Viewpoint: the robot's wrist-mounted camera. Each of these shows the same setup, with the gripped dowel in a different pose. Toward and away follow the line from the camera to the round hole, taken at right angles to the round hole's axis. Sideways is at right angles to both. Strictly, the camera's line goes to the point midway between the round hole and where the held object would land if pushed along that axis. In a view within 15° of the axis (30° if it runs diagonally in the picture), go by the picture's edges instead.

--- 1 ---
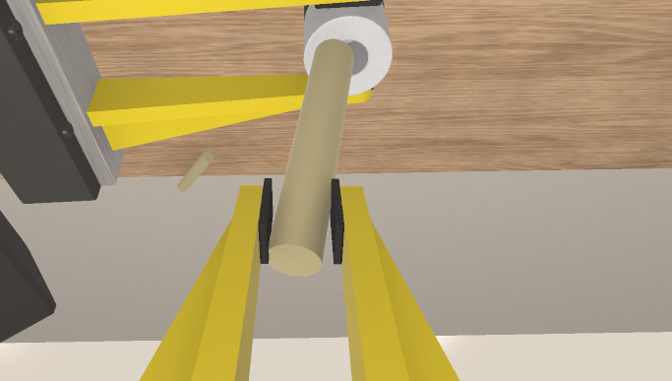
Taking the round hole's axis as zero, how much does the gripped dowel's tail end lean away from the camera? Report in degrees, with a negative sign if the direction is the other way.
0.9
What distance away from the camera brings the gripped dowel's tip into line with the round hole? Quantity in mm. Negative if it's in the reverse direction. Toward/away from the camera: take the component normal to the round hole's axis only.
2.4
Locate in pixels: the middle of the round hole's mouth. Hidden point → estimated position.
[348, 59]
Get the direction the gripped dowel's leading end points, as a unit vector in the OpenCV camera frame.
[0.15, -0.79, 0.59]

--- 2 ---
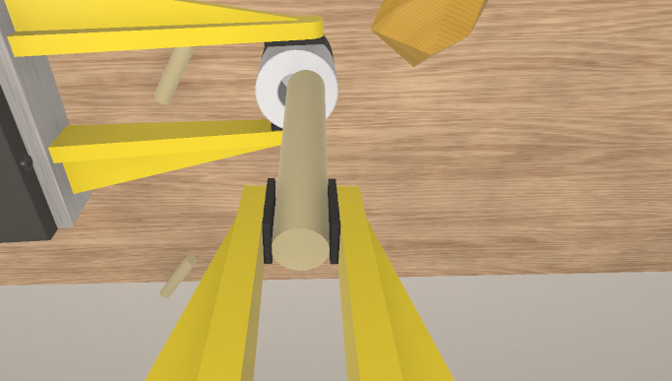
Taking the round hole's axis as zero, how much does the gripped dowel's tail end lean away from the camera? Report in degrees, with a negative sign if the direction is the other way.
6.3
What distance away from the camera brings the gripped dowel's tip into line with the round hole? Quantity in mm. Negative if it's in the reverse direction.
2.8
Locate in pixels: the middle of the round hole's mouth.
[296, 92]
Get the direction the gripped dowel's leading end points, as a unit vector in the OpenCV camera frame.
[0.01, -0.66, 0.75]

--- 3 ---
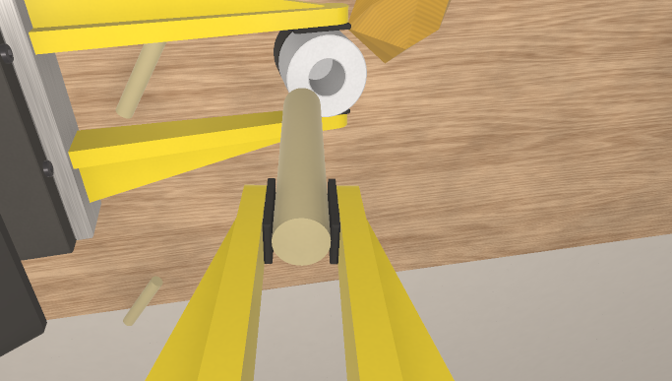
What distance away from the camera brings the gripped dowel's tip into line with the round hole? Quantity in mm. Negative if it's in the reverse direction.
-0.6
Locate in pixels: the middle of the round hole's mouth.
[327, 78]
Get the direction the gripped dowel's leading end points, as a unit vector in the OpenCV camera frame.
[0.00, -0.58, 0.82]

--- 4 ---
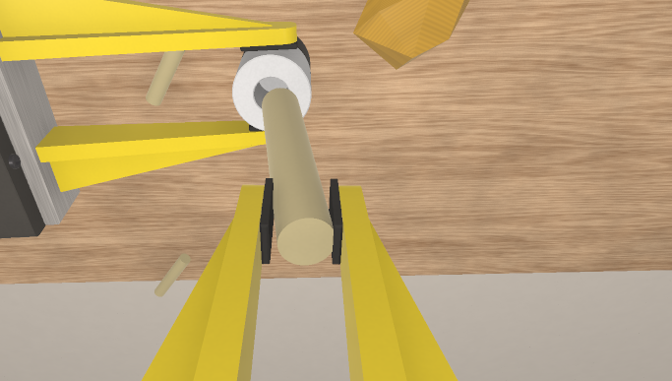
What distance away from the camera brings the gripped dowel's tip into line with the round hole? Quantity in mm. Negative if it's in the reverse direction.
0.9
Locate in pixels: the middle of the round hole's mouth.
[271, 95]
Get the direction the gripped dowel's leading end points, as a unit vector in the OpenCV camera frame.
[-0.12, -0.58, 0.81]

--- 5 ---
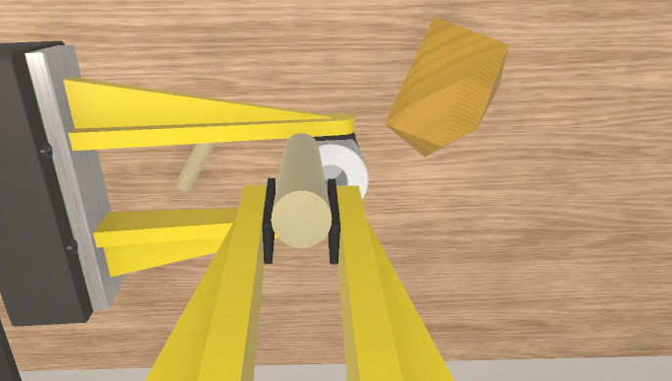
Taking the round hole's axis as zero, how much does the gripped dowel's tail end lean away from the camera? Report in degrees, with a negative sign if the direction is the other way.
-6.1
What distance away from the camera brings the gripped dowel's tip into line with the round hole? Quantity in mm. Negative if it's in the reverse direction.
12.0
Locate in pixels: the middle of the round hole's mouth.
[330, 182]
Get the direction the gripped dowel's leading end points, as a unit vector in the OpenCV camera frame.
[-0.01, -0.33, 0.94]

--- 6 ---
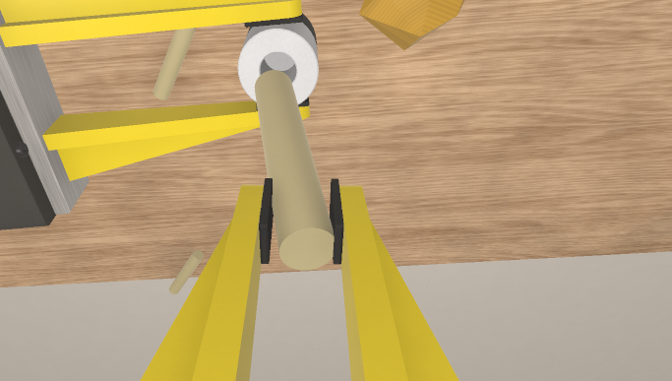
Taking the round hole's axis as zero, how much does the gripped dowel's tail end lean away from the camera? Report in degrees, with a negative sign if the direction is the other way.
5.1
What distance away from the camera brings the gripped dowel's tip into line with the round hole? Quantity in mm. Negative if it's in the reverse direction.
-1.4
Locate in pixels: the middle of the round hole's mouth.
[278, 71]
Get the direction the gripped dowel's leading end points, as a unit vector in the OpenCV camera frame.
[-0.15, -0.66, 0.74]
